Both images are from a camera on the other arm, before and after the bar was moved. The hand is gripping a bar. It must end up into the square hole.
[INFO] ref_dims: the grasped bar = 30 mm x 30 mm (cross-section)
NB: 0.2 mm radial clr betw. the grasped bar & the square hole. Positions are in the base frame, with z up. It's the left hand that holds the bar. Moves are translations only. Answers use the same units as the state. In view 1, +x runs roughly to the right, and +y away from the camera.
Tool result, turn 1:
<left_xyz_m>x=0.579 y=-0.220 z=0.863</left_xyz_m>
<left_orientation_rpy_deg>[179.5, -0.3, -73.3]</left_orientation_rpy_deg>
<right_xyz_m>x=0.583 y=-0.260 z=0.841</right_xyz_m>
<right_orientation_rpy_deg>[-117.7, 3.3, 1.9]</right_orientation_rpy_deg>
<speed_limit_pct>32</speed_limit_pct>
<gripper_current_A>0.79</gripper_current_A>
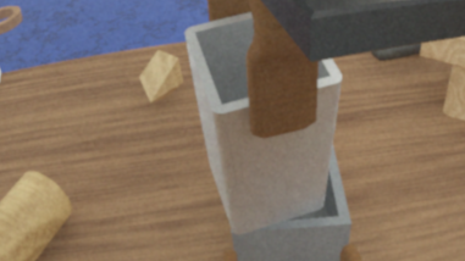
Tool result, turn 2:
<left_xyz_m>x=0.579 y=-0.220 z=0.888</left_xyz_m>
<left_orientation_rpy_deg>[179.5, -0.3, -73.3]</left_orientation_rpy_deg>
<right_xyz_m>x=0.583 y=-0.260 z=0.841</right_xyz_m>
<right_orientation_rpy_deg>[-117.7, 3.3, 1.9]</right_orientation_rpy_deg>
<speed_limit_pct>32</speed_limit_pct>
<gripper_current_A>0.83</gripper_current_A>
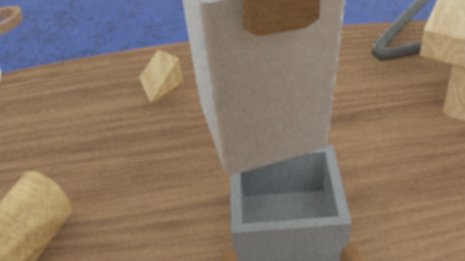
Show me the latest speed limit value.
32%

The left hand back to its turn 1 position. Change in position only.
x=0.000 y=0.000 z=-0.025
